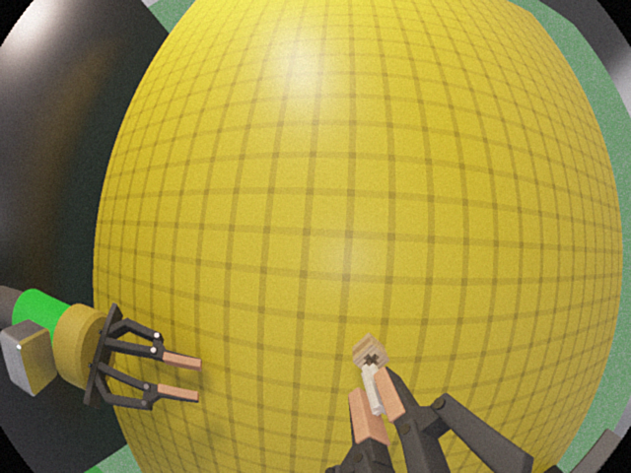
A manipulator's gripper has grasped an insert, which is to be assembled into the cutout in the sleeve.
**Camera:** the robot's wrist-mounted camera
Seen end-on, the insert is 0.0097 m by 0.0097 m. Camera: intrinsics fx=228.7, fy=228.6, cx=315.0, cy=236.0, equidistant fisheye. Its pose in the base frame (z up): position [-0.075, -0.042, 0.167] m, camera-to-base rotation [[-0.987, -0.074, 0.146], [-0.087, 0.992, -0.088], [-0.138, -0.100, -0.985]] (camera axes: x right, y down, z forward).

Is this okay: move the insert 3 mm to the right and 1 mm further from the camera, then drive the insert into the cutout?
No. Tilt the insert's back end 5 degrees to the left and 9 degrees nearer to the camera, pivoting on its tip. Then make that move, and slide it straight in.

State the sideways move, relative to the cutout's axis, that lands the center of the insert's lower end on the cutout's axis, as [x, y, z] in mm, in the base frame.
[-2.7, 0.0, 0.0]

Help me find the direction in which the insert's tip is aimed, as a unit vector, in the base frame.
[0.13, -0.12, -0.98]

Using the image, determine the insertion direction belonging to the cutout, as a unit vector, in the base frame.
[0.00, 0.00, -1.00]
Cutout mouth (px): (371, 360)
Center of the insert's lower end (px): (368, 369)
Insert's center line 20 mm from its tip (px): (375, 388)
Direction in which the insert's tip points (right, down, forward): [0.02, -0.03, 1.00]
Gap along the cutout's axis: 13 mm
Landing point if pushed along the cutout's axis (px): (367, 360)
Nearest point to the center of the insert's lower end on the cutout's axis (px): (373, 369)
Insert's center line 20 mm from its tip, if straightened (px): (371, 385)
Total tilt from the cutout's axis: 10 degrees
